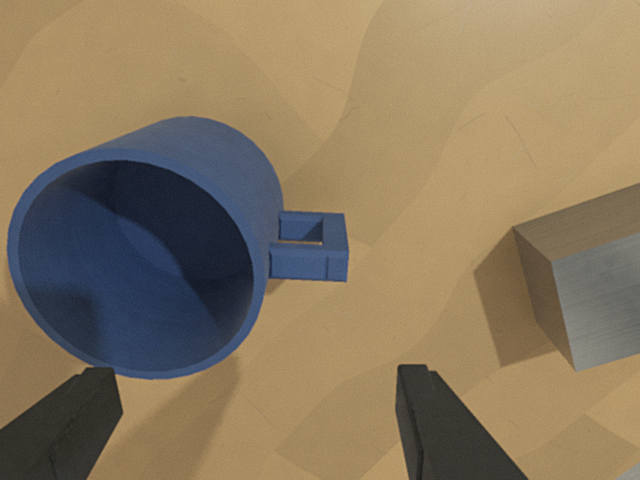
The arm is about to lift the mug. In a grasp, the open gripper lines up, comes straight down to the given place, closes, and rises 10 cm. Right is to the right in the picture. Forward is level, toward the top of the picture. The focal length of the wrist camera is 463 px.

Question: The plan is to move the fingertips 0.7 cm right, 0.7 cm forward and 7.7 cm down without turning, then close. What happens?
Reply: It's held firmly, and lifts cleanly.
